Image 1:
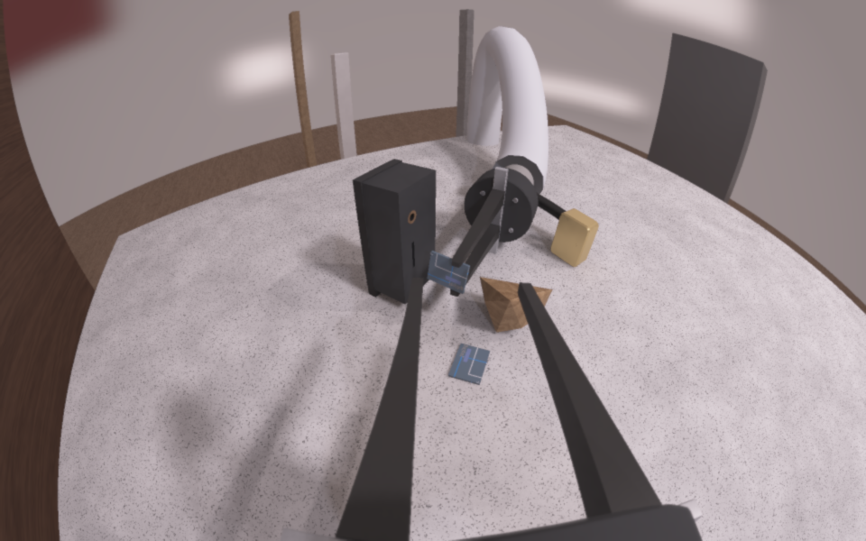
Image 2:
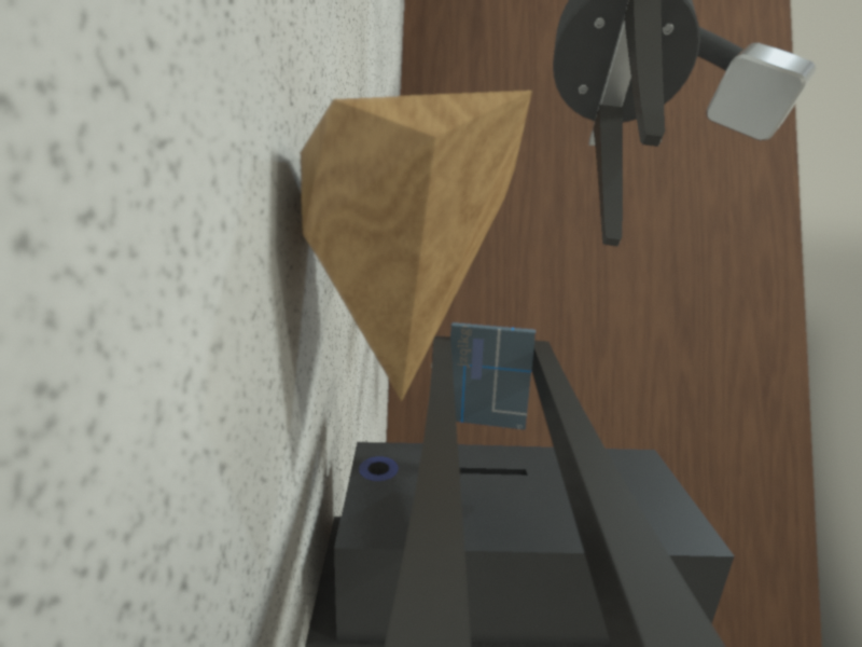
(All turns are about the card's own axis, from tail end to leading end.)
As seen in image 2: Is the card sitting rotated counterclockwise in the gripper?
no
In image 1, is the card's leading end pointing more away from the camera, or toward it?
away
